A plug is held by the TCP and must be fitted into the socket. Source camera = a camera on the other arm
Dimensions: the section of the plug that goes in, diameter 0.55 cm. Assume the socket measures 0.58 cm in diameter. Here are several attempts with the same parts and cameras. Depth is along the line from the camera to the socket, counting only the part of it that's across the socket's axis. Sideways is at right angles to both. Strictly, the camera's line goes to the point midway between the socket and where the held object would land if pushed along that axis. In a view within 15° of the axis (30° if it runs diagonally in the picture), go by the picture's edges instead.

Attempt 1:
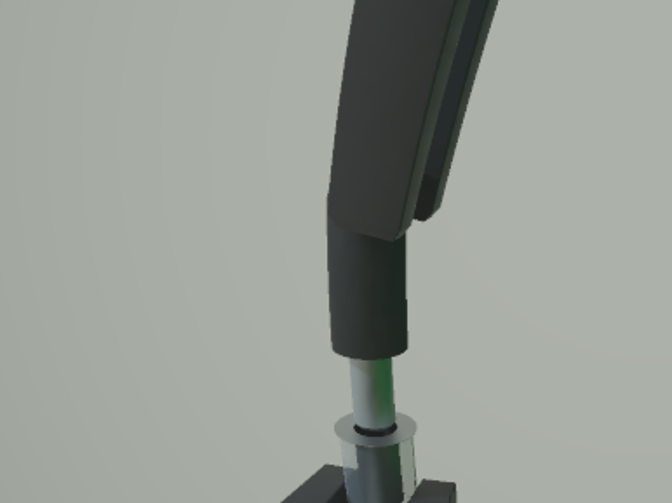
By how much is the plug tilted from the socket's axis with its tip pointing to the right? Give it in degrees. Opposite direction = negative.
0
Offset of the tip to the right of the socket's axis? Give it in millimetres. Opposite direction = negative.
0.0

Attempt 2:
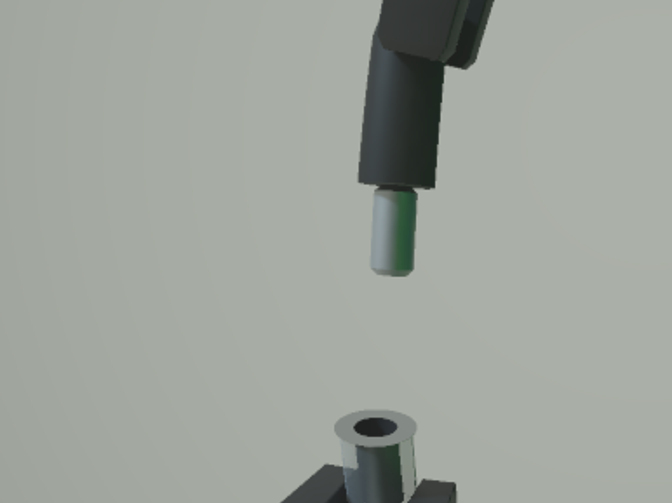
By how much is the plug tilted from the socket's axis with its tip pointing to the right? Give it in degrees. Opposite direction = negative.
-3
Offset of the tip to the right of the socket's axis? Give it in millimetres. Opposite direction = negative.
3.1

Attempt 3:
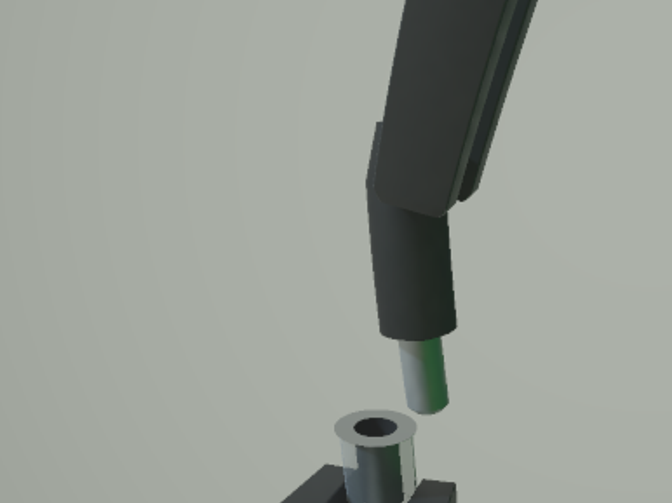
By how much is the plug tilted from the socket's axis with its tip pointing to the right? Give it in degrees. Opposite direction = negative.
5
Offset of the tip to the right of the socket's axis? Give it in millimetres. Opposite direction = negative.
7.1

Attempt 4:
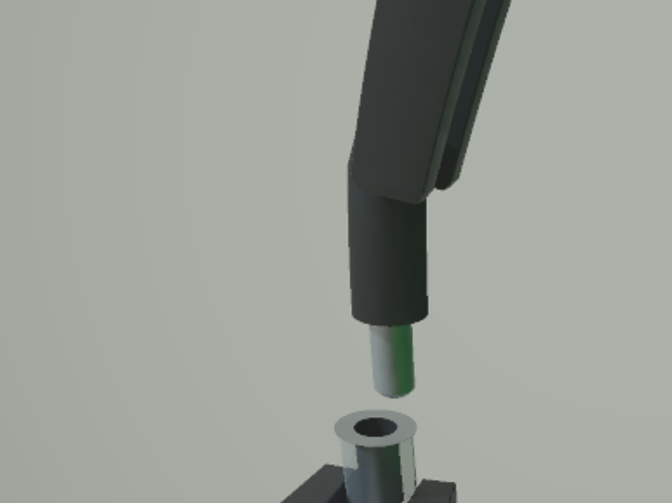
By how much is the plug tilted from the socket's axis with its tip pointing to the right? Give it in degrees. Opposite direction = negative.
1
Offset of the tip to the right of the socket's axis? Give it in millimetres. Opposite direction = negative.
2.9

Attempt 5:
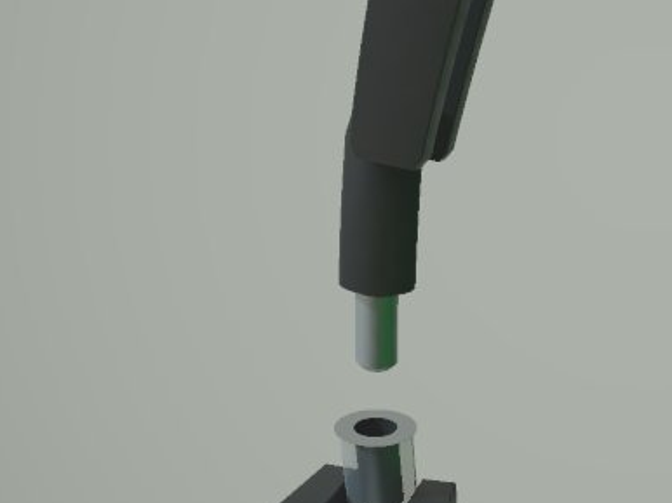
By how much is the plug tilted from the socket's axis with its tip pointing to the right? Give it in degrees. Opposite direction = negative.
-3
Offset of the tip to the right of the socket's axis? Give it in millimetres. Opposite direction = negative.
0.7

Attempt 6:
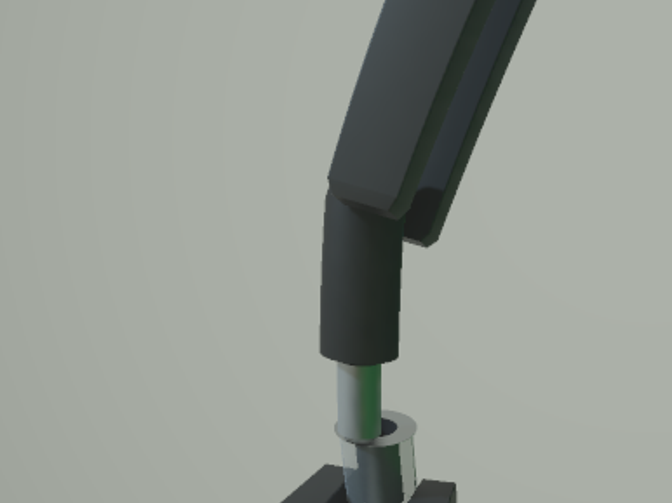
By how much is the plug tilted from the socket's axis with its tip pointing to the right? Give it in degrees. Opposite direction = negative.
-4
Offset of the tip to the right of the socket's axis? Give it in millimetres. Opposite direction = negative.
-2.2
